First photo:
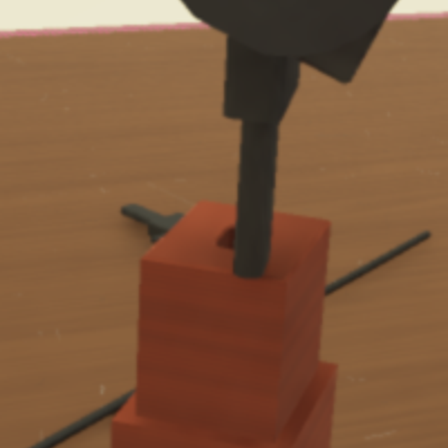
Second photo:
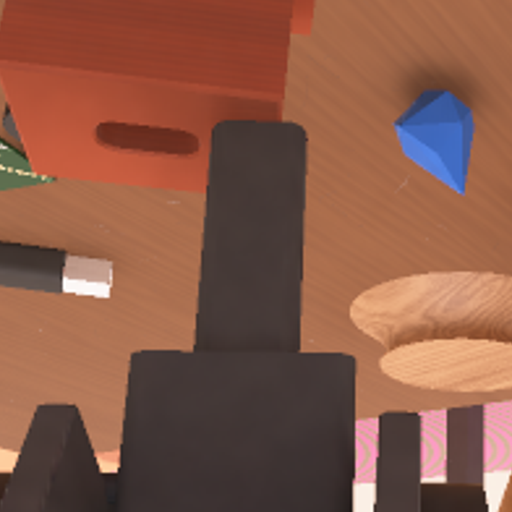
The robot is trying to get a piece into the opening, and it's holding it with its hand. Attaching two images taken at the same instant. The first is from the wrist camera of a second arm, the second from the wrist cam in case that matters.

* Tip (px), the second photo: (259, 132)
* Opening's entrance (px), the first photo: (240, 236)
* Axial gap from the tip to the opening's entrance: 0.0 cm
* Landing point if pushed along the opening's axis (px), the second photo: (260, 128)
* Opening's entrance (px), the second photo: (148, 141)
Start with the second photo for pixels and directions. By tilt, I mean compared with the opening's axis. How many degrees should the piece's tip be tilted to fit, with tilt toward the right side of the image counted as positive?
2°
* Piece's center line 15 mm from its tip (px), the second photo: (248, 322)
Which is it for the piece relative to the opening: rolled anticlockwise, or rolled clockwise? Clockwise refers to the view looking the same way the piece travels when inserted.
Anticlockwise
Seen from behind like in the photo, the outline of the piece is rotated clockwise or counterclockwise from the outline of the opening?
counterclockwise
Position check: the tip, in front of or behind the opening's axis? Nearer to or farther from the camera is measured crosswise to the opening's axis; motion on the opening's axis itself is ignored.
In front
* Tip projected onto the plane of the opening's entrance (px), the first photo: (251, 268)
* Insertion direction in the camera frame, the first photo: [-0.06, 0.92, 0.39]
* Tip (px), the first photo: (251, 265)
